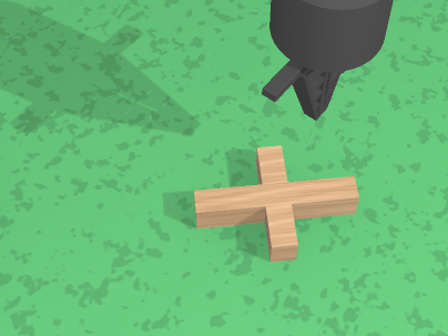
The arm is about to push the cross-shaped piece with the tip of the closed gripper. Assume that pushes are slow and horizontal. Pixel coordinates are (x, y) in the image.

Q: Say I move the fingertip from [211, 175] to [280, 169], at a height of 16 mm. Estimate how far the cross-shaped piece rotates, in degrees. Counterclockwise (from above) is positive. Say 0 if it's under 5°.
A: -25

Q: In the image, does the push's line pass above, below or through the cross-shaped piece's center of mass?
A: Above it

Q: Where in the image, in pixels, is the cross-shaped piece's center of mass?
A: [276, 202]

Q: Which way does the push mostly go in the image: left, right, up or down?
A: right
